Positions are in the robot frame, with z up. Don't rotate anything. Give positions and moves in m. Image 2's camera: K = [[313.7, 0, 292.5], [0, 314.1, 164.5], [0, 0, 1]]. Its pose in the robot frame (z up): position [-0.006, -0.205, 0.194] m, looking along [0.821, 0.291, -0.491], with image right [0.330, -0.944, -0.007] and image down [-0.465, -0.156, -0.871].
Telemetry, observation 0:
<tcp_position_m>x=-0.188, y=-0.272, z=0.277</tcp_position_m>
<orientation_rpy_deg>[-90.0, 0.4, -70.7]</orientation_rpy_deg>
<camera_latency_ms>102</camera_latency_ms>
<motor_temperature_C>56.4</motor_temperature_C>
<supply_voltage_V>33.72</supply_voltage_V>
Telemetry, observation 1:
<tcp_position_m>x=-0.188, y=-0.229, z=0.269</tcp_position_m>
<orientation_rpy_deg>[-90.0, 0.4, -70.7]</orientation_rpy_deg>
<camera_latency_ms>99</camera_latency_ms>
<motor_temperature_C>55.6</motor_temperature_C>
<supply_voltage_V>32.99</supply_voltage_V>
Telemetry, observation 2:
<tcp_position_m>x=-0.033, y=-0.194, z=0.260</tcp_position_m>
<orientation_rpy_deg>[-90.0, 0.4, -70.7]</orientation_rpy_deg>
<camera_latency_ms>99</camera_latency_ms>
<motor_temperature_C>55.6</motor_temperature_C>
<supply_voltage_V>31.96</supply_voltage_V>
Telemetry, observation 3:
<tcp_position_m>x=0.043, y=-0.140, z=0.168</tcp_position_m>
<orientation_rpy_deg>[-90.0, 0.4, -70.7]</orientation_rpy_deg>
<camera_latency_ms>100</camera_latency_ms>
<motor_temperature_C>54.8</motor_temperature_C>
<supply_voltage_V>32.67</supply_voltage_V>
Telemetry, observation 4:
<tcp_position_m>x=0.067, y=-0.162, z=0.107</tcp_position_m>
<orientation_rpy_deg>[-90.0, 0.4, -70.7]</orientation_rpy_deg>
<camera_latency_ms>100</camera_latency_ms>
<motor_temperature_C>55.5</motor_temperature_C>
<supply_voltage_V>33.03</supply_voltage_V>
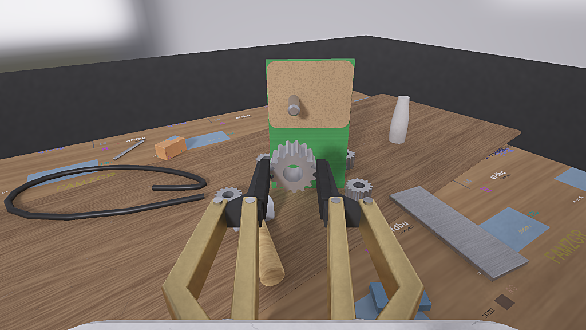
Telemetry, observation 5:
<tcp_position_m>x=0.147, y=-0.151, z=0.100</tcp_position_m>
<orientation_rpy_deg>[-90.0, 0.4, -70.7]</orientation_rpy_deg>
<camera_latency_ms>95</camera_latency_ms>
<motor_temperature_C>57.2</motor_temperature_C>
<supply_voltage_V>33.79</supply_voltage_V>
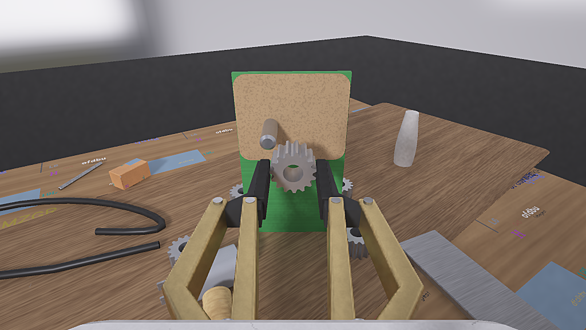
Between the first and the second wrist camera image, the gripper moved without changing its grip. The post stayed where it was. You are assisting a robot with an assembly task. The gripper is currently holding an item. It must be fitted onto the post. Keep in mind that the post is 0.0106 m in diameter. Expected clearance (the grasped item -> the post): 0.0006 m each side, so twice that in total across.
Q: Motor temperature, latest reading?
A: 57.2 C
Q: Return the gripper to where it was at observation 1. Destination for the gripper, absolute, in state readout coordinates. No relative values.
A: x=-0.188, y=-0.229, z=0.269
